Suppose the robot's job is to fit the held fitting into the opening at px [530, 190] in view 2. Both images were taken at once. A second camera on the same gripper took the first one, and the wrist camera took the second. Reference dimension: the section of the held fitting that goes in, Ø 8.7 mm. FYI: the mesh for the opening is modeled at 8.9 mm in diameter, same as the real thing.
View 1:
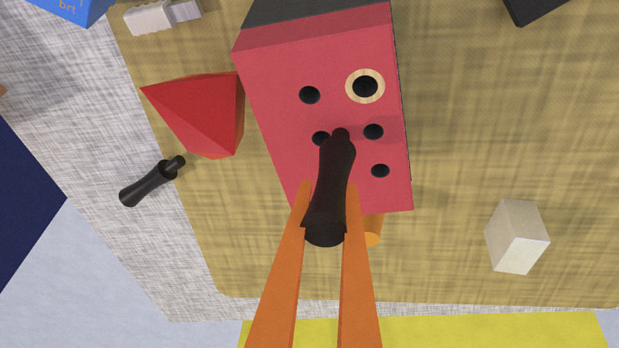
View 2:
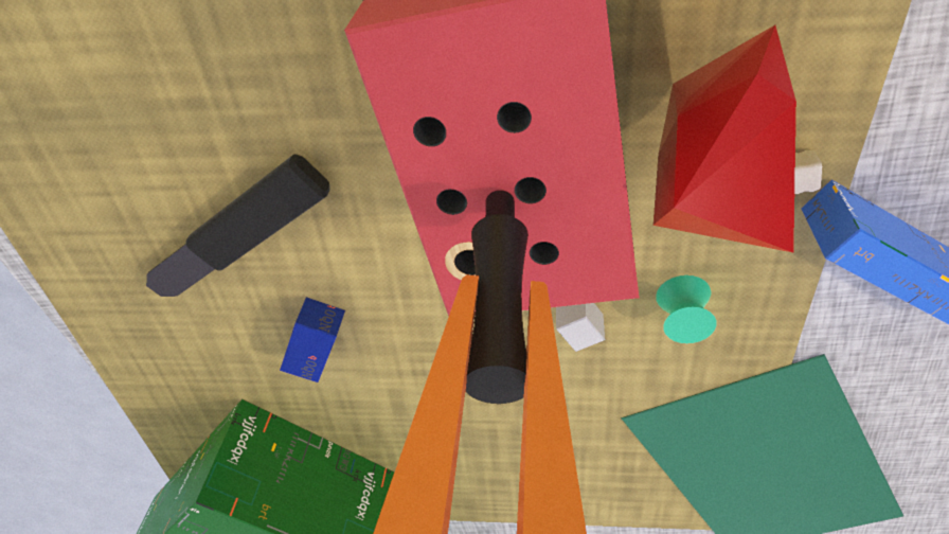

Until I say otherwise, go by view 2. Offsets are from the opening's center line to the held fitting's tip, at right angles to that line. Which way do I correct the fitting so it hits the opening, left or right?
right
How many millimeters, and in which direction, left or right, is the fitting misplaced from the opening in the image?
8.8 mm, left
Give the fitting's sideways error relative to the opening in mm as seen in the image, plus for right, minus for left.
-8.8 mm
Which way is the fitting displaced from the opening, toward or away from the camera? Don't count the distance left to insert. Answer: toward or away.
away
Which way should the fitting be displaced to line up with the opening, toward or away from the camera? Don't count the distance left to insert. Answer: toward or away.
toward
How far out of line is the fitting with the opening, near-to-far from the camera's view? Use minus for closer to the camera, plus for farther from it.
+3.8 mm
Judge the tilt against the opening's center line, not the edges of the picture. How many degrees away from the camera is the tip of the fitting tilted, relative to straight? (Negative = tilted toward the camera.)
-7°
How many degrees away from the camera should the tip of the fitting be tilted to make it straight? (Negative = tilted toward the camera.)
7°
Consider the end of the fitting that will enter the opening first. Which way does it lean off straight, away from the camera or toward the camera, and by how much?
Toward the camera, 7°
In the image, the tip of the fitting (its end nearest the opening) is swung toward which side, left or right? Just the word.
left
